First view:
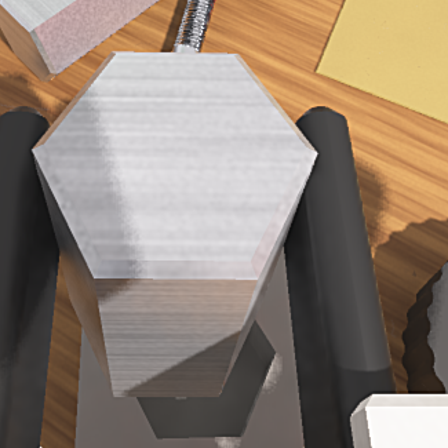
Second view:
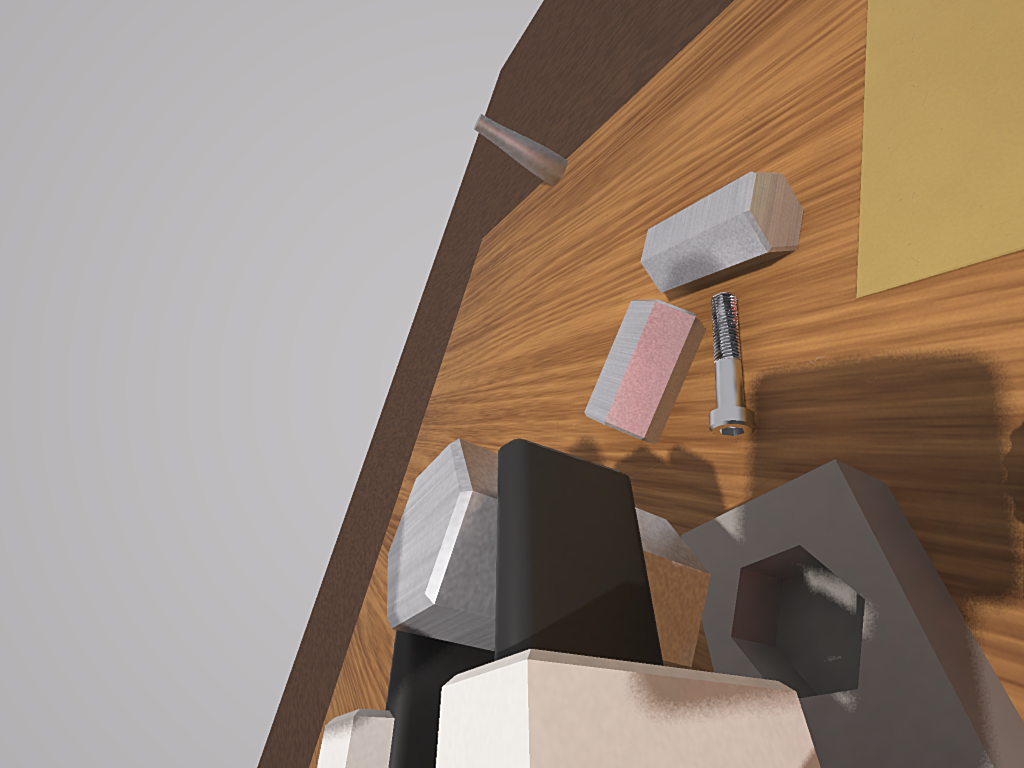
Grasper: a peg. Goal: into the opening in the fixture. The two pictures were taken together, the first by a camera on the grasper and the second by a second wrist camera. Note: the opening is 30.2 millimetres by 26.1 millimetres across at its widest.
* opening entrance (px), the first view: x=196, y=354
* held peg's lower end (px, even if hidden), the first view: x=166, y=303
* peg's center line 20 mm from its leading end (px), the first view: x=169, y=252
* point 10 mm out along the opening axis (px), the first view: x=198, y=341
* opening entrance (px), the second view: x=791, y=620
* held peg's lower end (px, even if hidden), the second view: x=652, y=598
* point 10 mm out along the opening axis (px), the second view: x=758, y=612
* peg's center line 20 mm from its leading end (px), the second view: x=565, y=571
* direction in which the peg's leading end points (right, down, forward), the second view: [0.85, 0.38, 0.37]
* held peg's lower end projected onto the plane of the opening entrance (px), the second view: x=766, y=624
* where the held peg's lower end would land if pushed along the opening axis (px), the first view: x=166, y=352
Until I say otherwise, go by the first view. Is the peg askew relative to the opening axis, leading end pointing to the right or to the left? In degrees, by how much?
left, 1°
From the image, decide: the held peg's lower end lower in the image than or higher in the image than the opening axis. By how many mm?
0 mm
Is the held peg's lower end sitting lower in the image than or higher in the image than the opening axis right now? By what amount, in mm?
0 mm
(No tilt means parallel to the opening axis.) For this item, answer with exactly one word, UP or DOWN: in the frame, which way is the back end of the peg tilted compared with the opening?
UP
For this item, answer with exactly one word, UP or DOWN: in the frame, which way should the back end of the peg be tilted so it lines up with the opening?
DOWN
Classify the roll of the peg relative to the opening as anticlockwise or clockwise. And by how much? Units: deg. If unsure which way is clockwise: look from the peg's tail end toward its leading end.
clockwise, 1°
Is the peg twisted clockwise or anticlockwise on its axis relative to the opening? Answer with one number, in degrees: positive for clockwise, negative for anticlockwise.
1
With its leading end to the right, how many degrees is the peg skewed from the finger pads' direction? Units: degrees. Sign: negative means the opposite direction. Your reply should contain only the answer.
-1
